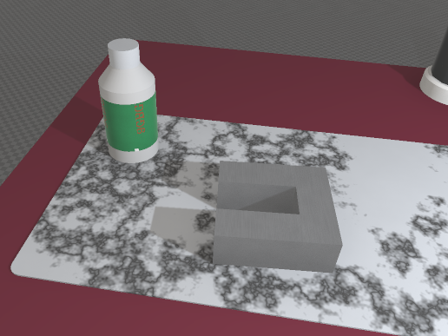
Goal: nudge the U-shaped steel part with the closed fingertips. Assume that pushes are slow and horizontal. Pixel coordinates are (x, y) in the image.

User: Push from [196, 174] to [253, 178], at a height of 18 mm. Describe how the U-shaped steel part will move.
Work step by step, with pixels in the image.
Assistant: In the image, it goes mostly right.
The center of mass is at [278, 213].
The push's line passes above the center of mass.
Pushing right, above the center of mass, turns it clockwise.
Answer: It slides, and turns clockwise by about 25° (seen from above).
